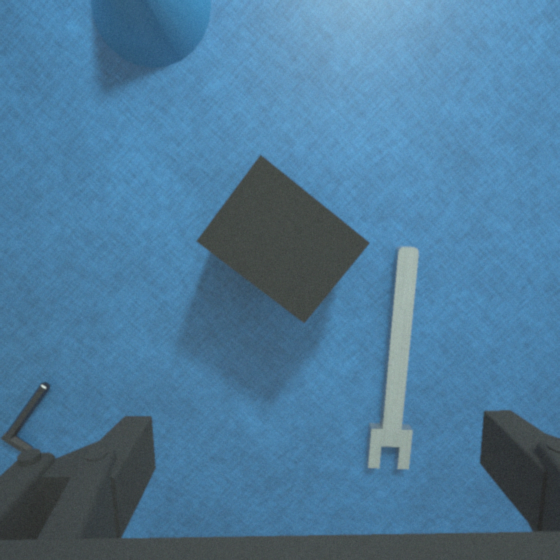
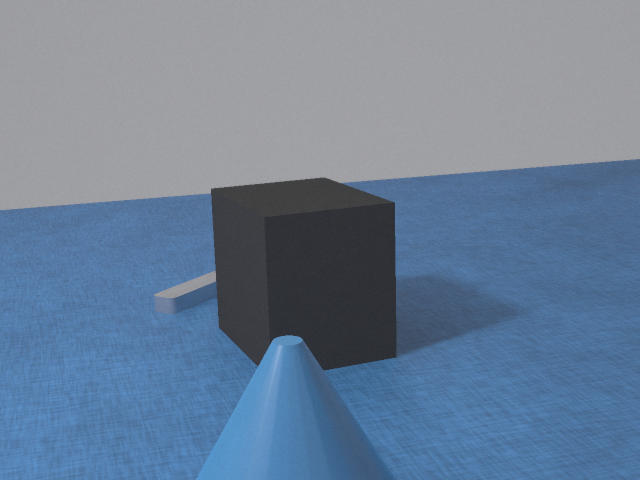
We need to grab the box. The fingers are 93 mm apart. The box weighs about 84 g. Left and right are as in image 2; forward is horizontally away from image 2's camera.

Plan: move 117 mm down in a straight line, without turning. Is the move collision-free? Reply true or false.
true
